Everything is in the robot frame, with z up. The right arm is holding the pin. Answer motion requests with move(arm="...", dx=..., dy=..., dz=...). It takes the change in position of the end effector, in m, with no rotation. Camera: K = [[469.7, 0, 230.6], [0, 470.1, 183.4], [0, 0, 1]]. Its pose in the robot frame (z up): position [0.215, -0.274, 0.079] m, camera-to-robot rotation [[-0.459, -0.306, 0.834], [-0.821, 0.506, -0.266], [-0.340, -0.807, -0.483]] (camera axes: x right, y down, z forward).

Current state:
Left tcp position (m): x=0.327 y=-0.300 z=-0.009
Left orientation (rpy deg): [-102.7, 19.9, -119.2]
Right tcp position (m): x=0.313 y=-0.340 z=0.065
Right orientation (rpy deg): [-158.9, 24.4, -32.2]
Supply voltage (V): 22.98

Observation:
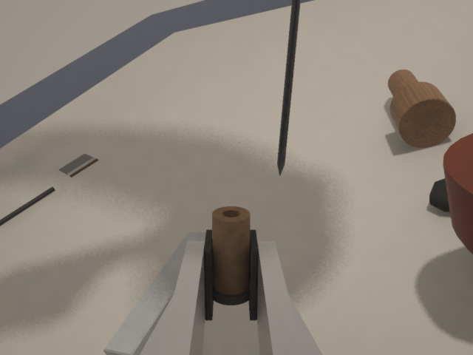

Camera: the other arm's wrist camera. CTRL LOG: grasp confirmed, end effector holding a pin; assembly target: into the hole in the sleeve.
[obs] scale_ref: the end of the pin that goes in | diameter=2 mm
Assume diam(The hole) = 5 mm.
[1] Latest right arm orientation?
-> [-158.9, 24.4, -32.2]
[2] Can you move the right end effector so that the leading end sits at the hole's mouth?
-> move(arm="right", dx=0.010, dy=0.013, dz=-0.008)
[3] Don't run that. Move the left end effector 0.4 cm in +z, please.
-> move(arm="left", dx=0.000, dy=0.000, dz=0.004)
